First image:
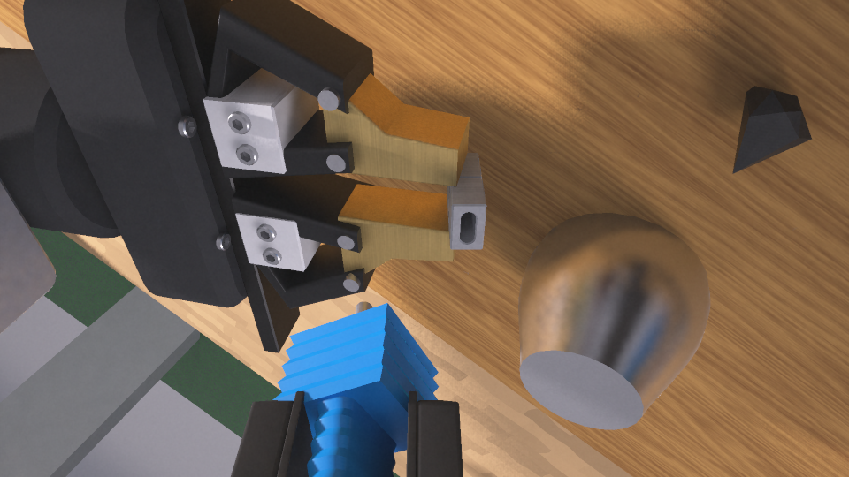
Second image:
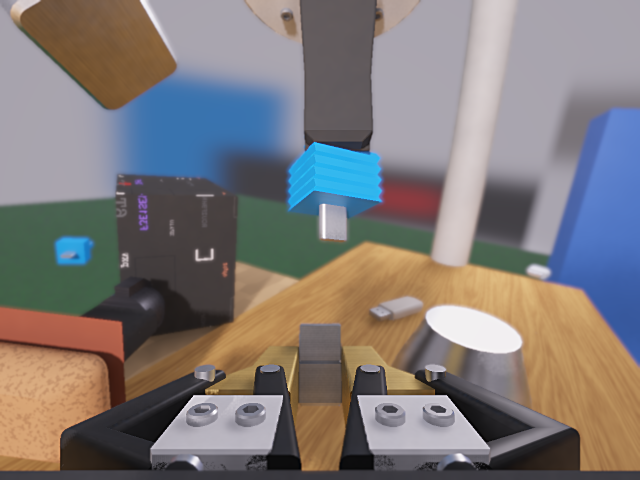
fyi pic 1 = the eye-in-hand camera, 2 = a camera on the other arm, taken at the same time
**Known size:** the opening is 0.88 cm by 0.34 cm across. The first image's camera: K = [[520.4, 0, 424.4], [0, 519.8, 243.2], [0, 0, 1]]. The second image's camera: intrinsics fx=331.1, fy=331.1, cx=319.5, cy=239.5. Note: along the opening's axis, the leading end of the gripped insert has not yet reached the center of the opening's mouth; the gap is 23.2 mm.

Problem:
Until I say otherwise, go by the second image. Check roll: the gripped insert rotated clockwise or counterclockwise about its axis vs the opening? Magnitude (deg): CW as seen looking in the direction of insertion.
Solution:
counterclockwise, 25.1 degrees
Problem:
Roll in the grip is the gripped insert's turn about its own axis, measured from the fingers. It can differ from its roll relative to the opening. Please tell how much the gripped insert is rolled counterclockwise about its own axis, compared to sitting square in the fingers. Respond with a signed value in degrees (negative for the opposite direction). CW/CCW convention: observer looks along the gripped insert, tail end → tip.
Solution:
25.1
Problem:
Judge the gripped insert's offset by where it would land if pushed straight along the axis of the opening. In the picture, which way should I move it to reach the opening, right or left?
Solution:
left
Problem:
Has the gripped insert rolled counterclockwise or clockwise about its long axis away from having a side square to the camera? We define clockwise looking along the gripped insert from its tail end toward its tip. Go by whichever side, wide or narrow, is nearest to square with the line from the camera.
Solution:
counterclockwise
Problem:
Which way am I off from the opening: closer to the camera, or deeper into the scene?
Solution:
Closer to the camera.
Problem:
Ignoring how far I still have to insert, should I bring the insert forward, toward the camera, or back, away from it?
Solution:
I should bring it back.
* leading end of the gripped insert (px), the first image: [370, 315]
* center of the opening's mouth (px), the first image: [467, 228]
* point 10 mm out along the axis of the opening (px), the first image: [470, 257]
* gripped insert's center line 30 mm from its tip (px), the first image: [355, 460]
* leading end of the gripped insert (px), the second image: [333, 240]
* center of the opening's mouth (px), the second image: [320, 323]
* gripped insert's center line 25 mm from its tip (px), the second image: [332, 157]
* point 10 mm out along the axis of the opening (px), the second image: [320, 292]
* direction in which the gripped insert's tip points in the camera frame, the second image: [0.00, 0.98, -0.22]
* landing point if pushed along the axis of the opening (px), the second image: [333, 326]
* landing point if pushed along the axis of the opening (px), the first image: [378, 241]
